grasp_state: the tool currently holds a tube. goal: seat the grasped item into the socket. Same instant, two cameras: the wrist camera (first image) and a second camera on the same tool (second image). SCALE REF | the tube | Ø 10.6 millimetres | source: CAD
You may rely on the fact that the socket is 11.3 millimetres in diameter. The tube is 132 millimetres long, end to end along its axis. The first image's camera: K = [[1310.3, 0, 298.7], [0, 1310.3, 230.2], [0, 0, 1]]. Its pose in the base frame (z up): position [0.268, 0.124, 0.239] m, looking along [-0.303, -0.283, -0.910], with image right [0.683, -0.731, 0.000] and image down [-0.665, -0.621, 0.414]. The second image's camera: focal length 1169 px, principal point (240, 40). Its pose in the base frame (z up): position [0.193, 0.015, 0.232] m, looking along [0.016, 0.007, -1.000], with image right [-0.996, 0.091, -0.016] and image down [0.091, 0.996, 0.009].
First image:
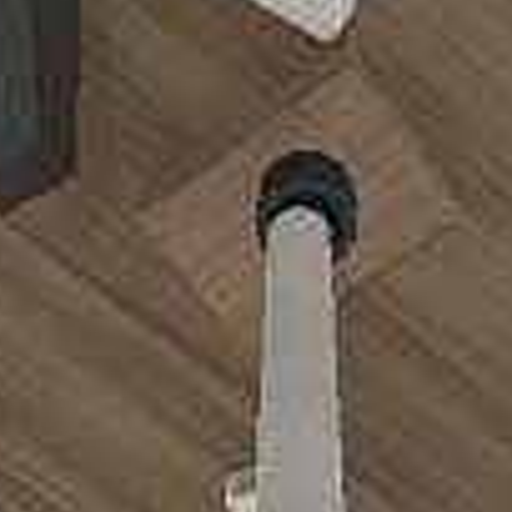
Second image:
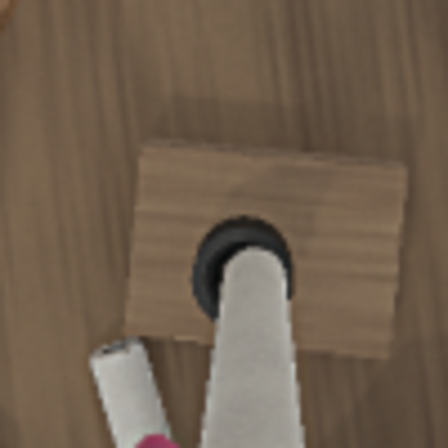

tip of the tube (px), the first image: (299, 236)
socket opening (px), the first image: (306, 225)
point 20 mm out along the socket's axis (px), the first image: (307, 276)
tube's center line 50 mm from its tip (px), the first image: (299, 385)
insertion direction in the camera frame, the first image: [0.00, -0.41, 0.91]
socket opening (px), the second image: (242, 279)
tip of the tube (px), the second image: (254, 279)
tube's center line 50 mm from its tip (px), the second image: (253, 361)
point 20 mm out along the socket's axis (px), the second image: (241, 307)
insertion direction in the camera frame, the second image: [0.02, -0.01, 1.00]
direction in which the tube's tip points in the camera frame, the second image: [0.02, -0.01, 1.00]
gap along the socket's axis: 1.0 mm
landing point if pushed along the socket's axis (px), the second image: (254, 278)
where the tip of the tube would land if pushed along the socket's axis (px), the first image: (299, 233)
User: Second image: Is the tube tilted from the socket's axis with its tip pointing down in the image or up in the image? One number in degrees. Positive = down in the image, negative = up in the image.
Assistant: 0
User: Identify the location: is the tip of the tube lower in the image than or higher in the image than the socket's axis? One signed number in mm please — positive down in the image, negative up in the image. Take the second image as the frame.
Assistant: -0.3
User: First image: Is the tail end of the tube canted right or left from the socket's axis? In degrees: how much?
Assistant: 0°
